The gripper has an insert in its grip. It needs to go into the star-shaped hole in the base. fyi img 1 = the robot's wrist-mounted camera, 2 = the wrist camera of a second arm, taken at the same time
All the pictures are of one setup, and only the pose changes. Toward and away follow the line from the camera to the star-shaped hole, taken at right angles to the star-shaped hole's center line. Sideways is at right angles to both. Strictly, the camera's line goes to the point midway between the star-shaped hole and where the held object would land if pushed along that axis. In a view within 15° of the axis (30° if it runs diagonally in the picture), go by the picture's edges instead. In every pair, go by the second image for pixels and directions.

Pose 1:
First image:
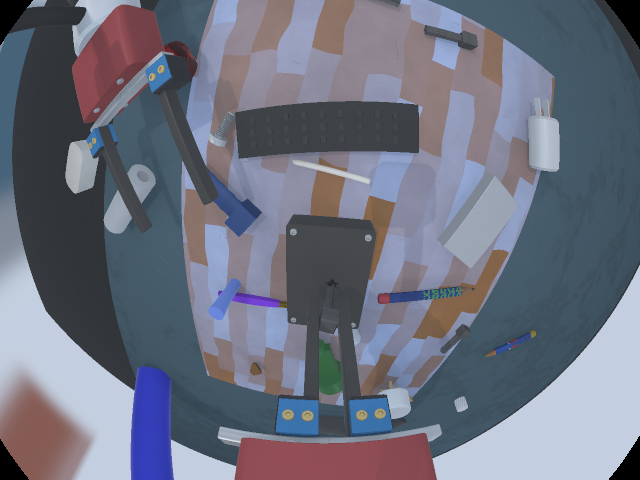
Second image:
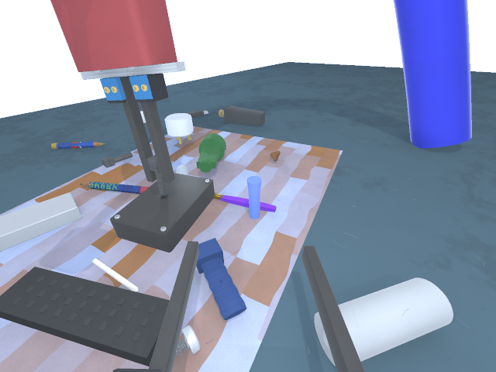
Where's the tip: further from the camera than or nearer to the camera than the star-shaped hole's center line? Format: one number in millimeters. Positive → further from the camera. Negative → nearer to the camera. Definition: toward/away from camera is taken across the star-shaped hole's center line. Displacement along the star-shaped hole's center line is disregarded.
1.5
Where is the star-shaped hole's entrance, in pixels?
[163, 196]
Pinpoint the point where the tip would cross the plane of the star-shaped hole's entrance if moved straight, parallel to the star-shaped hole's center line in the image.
[164, 195]
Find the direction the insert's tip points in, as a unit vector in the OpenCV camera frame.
[-0.01, 0.82, 0.57]

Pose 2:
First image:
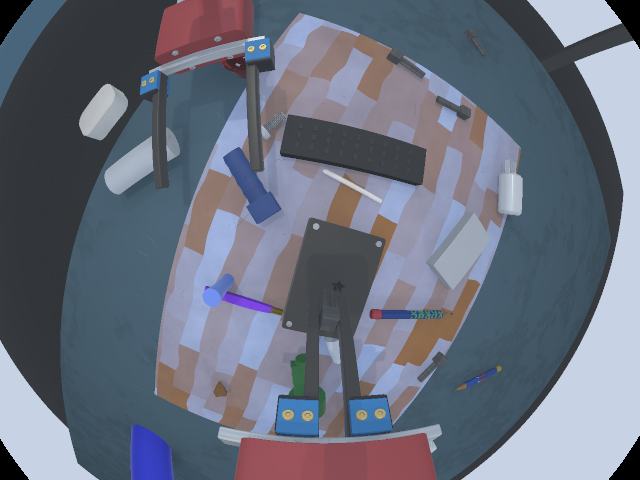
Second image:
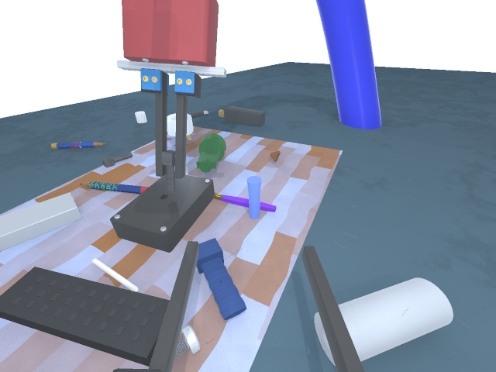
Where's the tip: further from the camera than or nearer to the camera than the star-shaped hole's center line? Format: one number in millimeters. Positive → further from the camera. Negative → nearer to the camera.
-4.2
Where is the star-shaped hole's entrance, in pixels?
[163, 196]
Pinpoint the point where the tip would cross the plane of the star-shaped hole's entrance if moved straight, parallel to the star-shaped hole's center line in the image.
[172, 196]
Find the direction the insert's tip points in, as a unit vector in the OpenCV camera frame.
[-0.10, 0.92, 0.38]

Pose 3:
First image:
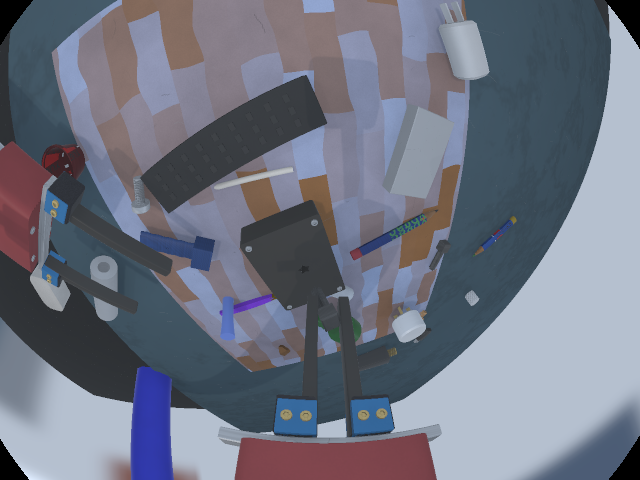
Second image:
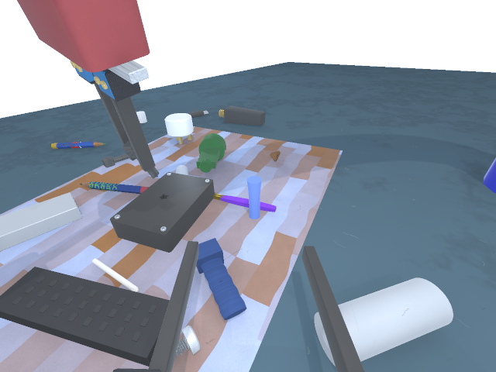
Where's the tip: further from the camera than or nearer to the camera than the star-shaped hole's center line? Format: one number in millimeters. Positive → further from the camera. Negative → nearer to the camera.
3.8
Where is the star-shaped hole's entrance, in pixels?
[163, 196]
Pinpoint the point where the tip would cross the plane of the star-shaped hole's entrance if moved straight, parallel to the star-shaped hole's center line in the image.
[161, 195]
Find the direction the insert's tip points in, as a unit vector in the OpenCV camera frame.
[0.26, 0.62, 0.74]
